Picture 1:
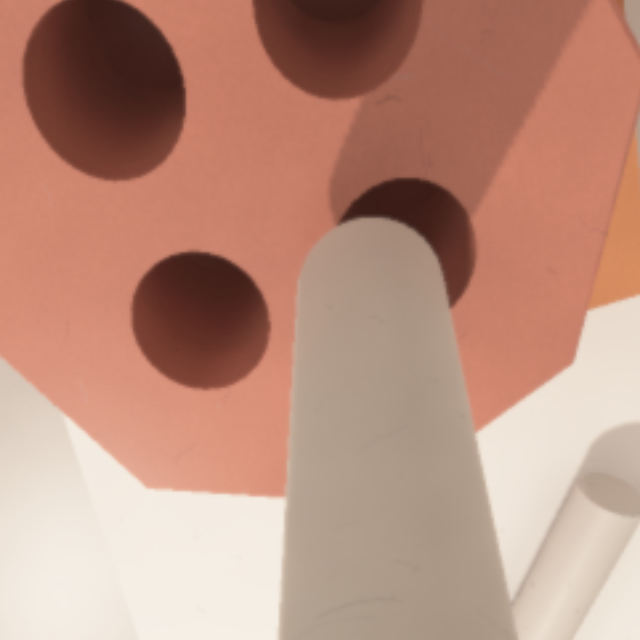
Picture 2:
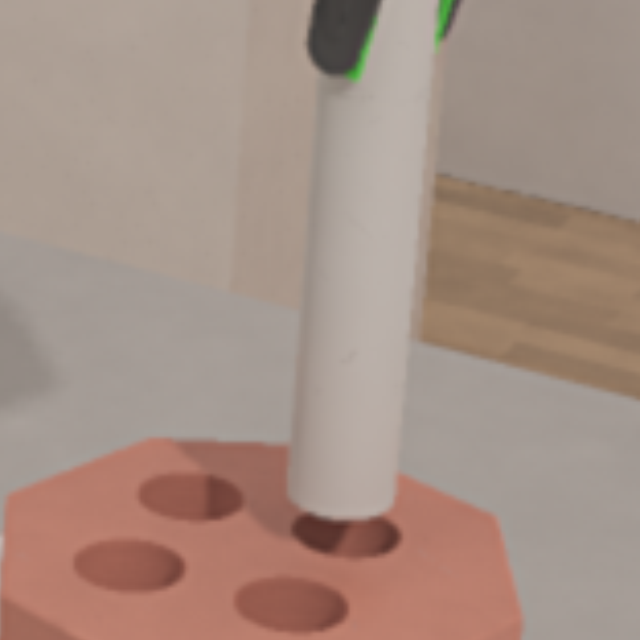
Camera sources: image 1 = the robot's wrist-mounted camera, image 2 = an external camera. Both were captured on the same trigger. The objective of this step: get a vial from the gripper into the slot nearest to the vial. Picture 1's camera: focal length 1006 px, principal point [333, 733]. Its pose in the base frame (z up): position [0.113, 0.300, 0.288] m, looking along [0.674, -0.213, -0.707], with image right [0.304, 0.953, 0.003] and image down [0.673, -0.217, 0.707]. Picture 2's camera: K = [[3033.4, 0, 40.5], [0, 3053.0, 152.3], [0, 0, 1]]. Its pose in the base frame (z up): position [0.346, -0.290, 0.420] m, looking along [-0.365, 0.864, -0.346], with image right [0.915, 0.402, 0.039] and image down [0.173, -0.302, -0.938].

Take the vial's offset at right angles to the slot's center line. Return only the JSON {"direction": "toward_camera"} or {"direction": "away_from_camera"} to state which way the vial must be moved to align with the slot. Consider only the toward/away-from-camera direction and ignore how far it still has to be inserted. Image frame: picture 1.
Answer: {"direction": "toward_camera"}
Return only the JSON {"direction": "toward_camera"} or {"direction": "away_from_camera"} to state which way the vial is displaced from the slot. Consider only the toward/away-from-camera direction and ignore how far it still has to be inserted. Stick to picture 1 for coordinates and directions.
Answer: {"direction": "away_from_camera"}
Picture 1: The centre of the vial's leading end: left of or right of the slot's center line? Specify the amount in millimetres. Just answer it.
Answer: left, 6.1 mm
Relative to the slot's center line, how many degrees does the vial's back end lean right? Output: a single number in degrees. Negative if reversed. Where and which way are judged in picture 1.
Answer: 0
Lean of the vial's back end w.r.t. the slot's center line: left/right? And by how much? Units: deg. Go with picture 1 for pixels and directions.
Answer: 0 degrees
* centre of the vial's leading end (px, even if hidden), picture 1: [370, 293]
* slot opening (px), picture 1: [403, 257]
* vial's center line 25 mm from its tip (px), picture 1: [375, 362]
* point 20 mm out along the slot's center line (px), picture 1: [410, 305]
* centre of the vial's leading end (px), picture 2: [340, 497]
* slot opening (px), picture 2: [346, 532]
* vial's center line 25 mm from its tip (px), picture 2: [348, 393]
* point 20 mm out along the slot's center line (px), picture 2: [353, 450]
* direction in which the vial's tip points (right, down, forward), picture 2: [-0.04, 0.94, 0.35]
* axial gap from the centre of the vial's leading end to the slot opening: 11.1 mm
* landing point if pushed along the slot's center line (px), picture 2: [336, 543]
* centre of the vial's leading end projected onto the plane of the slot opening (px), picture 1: [368, 267]
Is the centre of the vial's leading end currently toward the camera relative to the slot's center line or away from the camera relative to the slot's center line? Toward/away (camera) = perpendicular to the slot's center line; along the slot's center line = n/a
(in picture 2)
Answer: toward
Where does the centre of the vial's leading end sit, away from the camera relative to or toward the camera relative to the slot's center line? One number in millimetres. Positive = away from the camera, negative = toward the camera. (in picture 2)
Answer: -5.8
